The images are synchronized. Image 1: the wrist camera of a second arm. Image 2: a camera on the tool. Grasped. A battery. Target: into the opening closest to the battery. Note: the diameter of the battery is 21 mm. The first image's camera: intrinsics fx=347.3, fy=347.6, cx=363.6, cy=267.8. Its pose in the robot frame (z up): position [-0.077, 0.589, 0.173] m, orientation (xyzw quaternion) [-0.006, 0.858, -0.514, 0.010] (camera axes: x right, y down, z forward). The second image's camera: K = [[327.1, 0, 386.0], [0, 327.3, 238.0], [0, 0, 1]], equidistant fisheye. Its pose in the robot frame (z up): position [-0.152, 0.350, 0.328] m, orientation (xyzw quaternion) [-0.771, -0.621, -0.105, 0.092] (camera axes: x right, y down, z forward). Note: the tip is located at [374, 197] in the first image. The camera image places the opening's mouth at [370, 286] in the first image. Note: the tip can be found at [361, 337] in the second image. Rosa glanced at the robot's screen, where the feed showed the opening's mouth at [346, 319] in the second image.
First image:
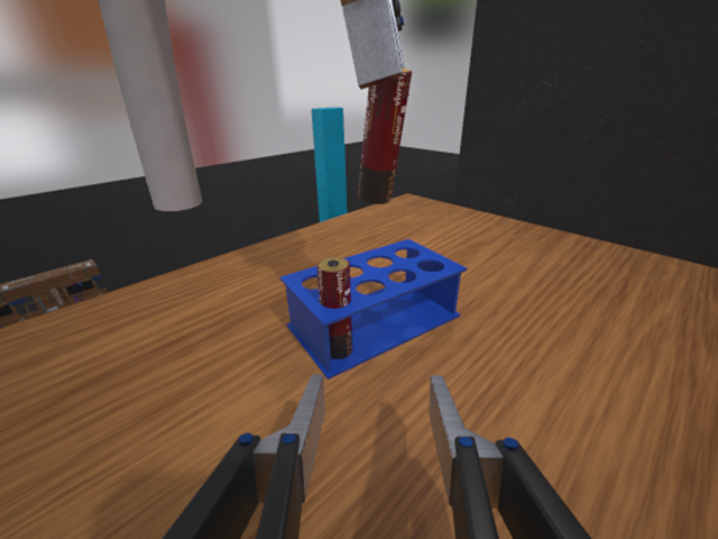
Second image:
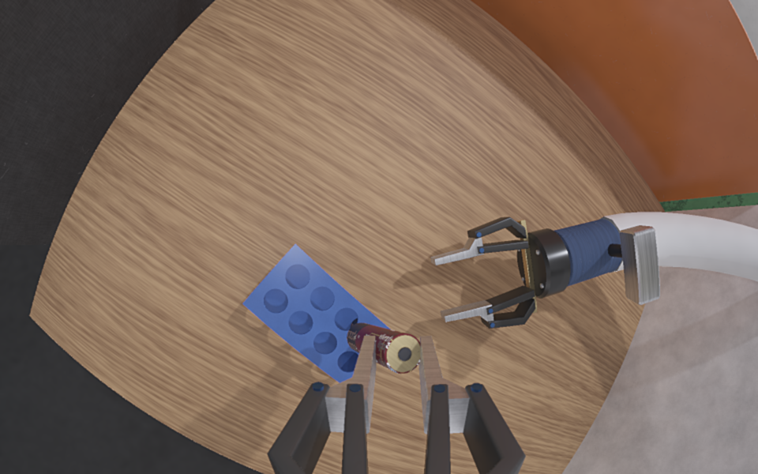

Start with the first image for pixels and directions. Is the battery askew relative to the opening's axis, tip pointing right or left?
left

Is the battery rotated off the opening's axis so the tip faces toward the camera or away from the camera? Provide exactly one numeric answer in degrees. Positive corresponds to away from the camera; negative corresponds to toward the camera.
8
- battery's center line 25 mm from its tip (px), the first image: [379, 157]
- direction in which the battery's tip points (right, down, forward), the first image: [-0.11, 0.80, 0.59]
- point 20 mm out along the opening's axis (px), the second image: [350, 325]
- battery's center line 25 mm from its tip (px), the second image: [373, 342]
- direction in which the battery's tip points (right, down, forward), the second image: [-0.38, 0.16, 0.91]
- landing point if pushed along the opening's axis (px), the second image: [346, 316]
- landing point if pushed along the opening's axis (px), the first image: [374, 287]

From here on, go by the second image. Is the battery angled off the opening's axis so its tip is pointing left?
yes

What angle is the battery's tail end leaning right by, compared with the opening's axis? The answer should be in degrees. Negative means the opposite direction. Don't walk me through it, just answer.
6
